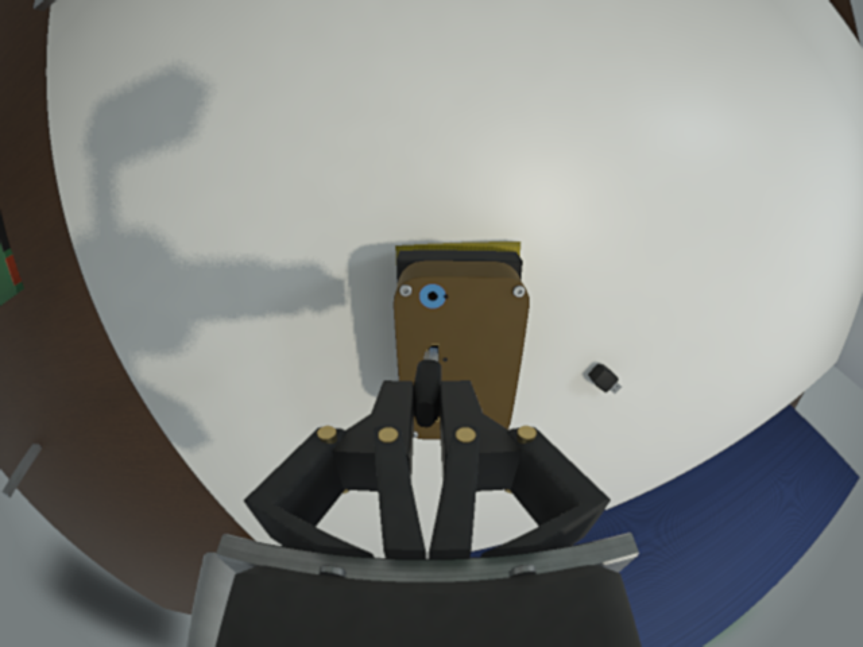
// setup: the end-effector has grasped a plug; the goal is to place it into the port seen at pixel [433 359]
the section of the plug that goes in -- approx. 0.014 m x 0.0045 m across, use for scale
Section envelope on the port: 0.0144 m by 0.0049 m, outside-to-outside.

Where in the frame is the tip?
(431, 364)

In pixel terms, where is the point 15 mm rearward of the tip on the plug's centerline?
(428, 389)

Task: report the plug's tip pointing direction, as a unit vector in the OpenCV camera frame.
[0.07, -0.45, 0.89]

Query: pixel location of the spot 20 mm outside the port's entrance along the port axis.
(432, 388)

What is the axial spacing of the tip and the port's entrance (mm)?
22.6

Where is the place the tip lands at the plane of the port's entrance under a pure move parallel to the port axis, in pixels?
(432, 333)

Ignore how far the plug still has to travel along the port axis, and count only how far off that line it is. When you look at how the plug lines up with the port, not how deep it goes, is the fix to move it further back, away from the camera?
Yes

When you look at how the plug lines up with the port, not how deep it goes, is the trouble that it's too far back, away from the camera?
No

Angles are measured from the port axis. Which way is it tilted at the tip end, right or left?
right

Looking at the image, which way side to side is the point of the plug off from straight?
Right
